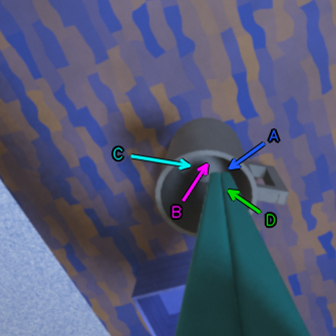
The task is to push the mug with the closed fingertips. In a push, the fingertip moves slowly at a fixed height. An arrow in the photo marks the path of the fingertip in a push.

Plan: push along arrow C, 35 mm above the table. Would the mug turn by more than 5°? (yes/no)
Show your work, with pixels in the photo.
The push goes from (132, 156) to (188, 165).
In the photo, it goes mostly right.
The center of mass is at (212, 168).
The push's line passes through the center of mass.
Pushing right, through the center of mass, slides it with almost no turn.
Answer: no
